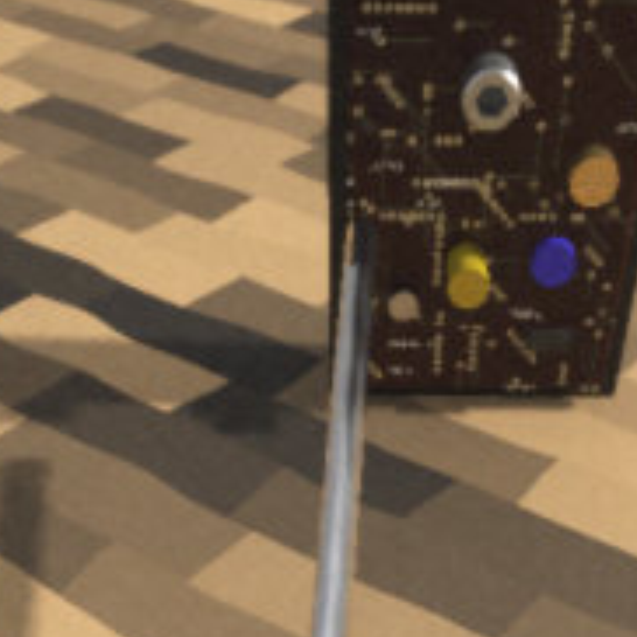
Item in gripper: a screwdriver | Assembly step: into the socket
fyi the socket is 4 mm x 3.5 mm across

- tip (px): (362, 229)
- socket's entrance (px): (491, 101)
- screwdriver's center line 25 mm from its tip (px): (351, 360)
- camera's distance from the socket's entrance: 15.9 cm
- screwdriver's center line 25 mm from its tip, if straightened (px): (358, 335)
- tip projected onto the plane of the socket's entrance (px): (363, 198)

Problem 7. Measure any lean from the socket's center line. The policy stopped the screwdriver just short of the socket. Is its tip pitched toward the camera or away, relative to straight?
Its tip is pitched toward the camera.

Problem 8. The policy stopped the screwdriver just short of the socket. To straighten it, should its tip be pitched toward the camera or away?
Its tip should be pitched away from the camera.

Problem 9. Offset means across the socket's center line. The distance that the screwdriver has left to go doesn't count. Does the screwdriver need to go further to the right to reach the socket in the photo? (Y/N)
Y

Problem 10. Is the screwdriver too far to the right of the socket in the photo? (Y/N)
N

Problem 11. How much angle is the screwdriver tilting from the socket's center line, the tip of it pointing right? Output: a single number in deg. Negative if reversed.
2

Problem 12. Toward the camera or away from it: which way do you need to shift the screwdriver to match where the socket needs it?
Toward

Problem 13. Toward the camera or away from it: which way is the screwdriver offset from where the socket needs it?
Away
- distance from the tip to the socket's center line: 19 mm
